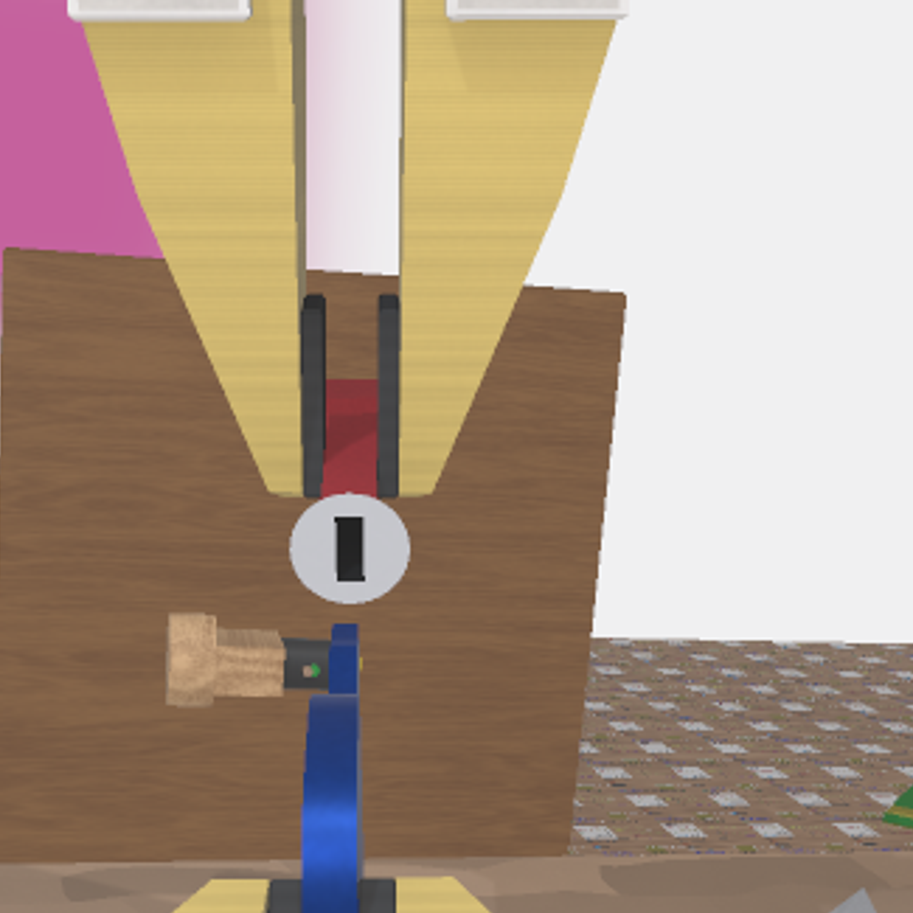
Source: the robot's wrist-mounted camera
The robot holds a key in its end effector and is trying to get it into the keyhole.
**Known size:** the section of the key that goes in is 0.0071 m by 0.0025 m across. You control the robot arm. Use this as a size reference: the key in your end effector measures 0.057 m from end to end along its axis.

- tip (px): [345, 633]
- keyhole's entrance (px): [349, 549]
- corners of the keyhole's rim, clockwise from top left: [334, 517], [363, 516], [364, 581], [336, 581]
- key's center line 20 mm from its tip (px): [342, 739]
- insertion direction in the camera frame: [0.02, -0.45, 0.90]
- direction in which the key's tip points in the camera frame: [0.01, -0.45, 0.89]
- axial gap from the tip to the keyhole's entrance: 20.5 mm
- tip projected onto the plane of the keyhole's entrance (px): [348, 549]
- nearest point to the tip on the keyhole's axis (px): [347, 633]
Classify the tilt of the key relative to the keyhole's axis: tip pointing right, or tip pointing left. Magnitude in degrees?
0.0°
